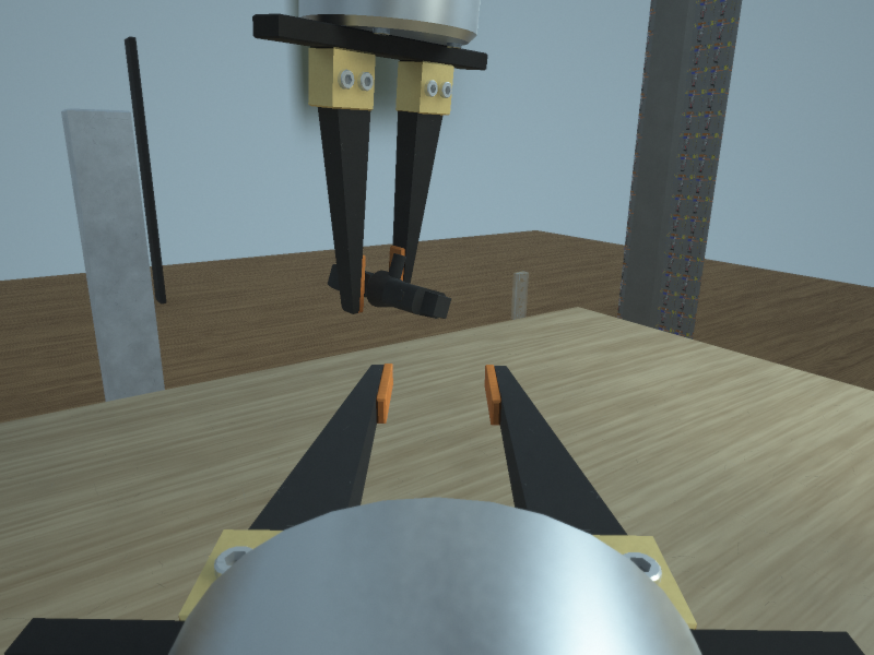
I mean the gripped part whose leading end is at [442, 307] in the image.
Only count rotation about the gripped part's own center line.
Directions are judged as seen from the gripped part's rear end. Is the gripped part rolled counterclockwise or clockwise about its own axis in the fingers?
Counterclockwise
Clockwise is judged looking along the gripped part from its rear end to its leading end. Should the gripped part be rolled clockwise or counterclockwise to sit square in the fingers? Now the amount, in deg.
Clockwise, 19 degrees
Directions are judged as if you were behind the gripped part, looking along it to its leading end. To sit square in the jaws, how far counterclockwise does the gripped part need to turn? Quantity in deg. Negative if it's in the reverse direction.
-19
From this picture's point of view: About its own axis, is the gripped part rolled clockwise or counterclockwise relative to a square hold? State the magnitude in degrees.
Clockwise, 19 degrees
